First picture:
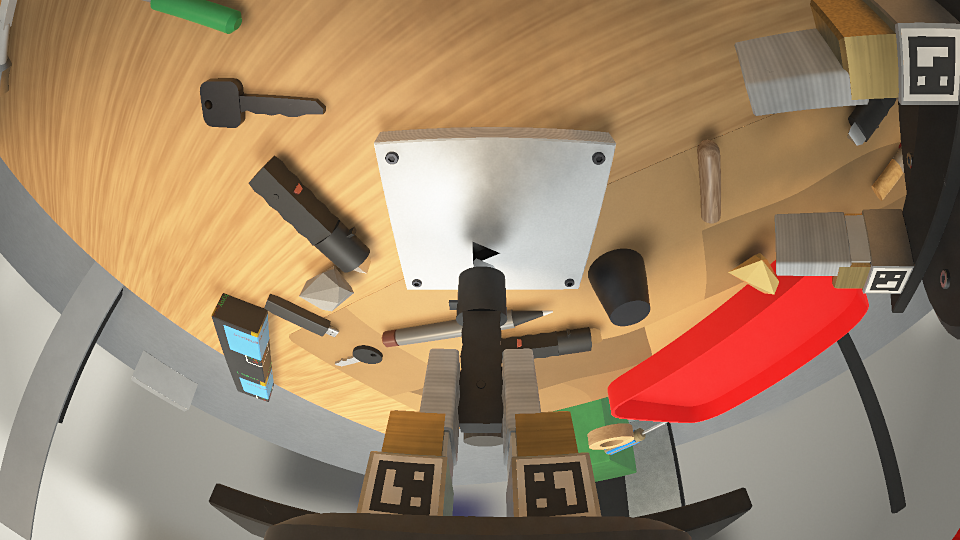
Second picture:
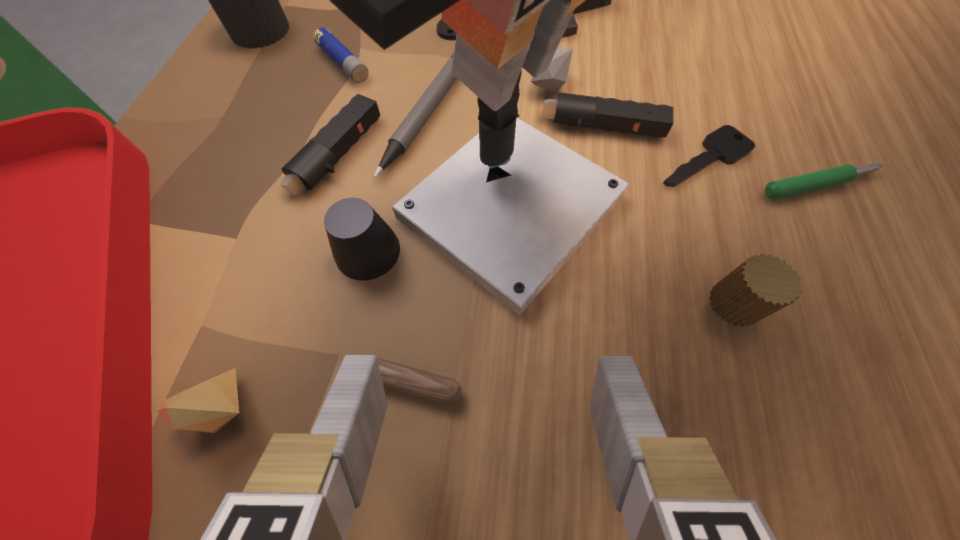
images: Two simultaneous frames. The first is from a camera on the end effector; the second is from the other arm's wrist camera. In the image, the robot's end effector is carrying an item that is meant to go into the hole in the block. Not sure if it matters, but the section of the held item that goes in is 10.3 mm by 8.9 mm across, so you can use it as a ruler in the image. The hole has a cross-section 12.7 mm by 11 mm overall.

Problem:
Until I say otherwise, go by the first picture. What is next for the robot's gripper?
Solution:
It's lined up and straight, so push it straight in.
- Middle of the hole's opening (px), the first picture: (482, 253)
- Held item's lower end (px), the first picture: (481, 265)
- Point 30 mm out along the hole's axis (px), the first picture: (481, 315)
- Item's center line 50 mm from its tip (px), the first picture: (481, 387)
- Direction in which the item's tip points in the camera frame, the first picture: [0.02, -0.73, 0.68]
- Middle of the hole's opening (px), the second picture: (496, 173)
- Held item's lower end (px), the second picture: (496, 162)
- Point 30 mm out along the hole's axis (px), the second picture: (497, 120)
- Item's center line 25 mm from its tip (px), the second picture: (498, 116)
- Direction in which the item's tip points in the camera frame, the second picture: [0.02, 0.45, 0.89]
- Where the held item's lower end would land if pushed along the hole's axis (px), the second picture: (496, 173)
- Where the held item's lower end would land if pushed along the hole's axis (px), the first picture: (482, 253)
